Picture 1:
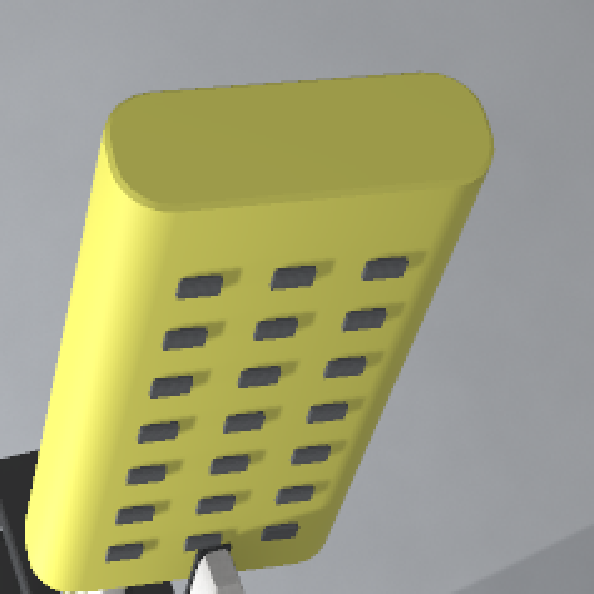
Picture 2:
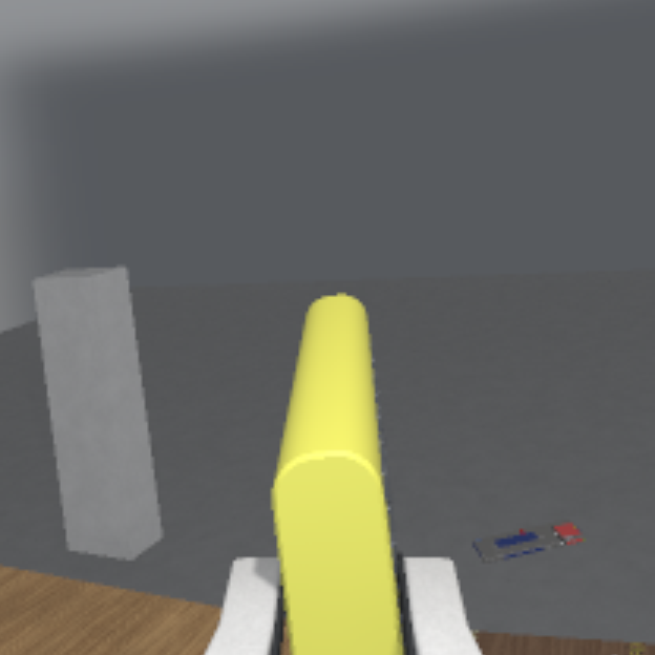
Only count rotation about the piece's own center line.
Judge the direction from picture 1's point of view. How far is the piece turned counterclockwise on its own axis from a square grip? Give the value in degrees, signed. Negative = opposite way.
-7
